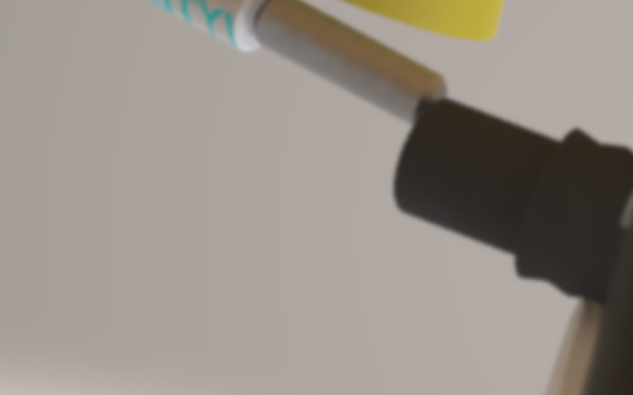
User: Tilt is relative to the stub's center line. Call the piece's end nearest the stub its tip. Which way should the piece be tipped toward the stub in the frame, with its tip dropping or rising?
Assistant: rising

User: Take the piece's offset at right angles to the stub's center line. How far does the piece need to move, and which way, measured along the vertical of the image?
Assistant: 7 mm toward the top

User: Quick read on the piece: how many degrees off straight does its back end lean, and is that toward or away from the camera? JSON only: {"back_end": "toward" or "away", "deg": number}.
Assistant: {"back_end": "toward", "deg": 7}

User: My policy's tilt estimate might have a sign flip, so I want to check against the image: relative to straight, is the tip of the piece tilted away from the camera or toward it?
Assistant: The tip is tilted away from the camera.
